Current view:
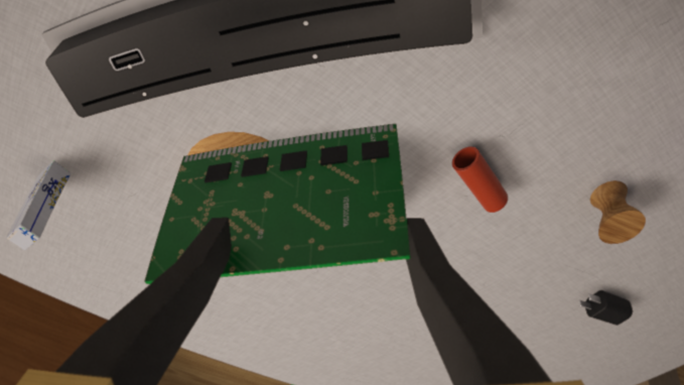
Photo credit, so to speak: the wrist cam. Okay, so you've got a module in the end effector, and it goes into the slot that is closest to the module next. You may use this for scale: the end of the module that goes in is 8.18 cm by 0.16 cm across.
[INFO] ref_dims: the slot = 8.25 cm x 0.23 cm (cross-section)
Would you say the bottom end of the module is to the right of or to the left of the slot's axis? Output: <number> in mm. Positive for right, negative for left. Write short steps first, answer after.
Leading end at (284, 139), slot at (313, 48)
Gap along the axis ≈ 69.6 mm
Pushed straight in, it lands at (301, 46)
Its miss has a component of 11.9 px left
Scale that way ≈ 2.11 px/mm
Offset = 11.9 / 2.11 = 5.6 mm
So: -5.6

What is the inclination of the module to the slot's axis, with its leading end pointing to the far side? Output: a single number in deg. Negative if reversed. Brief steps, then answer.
Leading end at (284, 139)
50 mm back along its center line: (269, 248)
If it were straight, that would be at (267, 249)
The difference has a component of 1.4 px to the near side
At about 2.0 px/mm, that's 1.4 / 2.0 = 0.7 mm
Its tail end leans asin(0.7 / 50) = 1° that way, so its leading end points to the far side
So: 1

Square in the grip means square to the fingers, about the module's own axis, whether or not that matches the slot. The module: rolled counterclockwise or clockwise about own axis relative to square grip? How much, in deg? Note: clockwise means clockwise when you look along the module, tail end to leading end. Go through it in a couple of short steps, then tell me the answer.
Across its leading end, its midline runs from (188, 156) to (391, 125)
Square in the fingers, that would run from (183, 142) to (391, 140)
So it's rolled about 10° counterclockwise
So: 10 degrees counterclockwise

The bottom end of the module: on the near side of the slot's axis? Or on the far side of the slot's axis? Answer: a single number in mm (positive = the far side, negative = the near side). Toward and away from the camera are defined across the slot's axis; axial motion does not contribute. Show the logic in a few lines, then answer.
Leading end at (284, 139), slot at (313, 48)
Gap along the axis ≈ 69.6 mm
Pushed straight in, it lands at (301, 46)
Its miss has a component of 0.5 px to the near side
Scale that way ≈ 1.79 px/mm
Offset = 0.5 / 1.79 = 0.3 mm
So: -0.3

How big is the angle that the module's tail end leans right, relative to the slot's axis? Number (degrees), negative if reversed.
1

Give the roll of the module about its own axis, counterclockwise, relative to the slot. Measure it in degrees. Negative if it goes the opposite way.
-1

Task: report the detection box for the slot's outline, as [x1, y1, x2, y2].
[233, 34, 397, 66]

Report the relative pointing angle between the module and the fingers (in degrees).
27

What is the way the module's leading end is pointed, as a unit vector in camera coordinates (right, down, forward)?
[0.00, -0.79, 0.61]

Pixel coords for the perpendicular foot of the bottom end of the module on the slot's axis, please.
(299, 142)
